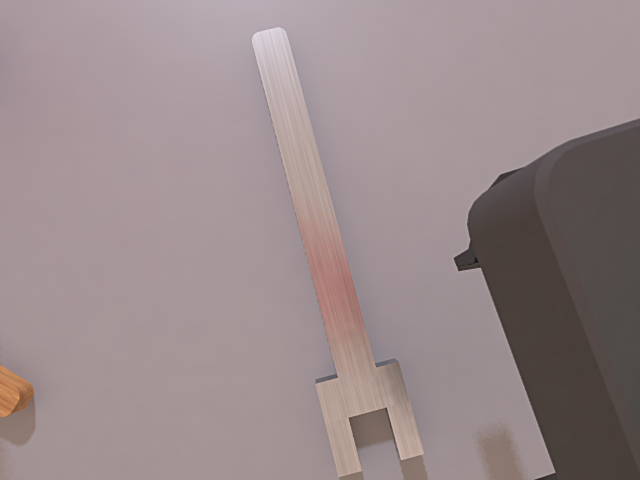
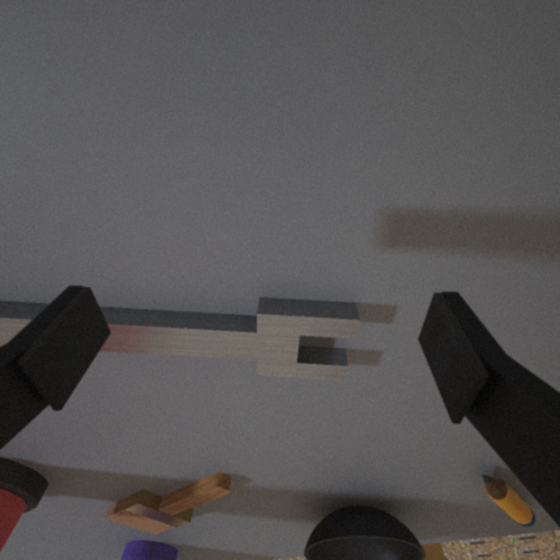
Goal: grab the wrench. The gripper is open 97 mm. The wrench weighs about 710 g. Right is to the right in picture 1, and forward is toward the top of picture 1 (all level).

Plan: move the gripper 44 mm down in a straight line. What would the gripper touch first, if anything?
Nothing
